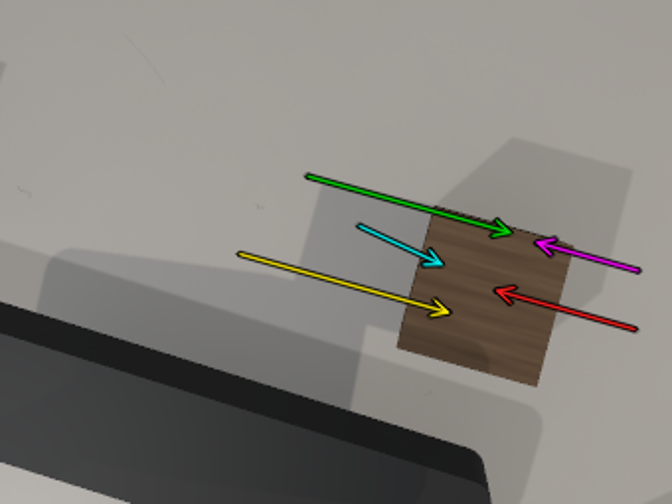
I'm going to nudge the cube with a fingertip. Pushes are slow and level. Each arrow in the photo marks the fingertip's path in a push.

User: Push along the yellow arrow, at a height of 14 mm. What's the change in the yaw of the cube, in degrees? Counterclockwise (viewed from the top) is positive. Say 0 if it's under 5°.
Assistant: 25
